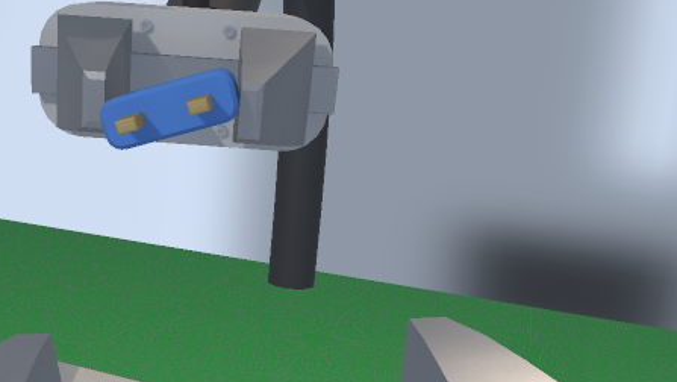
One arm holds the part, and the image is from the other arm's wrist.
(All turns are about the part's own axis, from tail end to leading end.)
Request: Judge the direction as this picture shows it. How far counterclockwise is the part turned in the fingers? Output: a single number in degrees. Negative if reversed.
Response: 19.2

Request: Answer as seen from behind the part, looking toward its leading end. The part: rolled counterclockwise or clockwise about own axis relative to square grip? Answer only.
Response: Clockwise

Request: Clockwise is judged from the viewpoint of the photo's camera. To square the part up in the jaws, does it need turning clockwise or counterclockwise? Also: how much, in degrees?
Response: Clockwise, 19.2 degrees

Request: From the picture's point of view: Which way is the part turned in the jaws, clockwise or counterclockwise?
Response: Counterclockwise
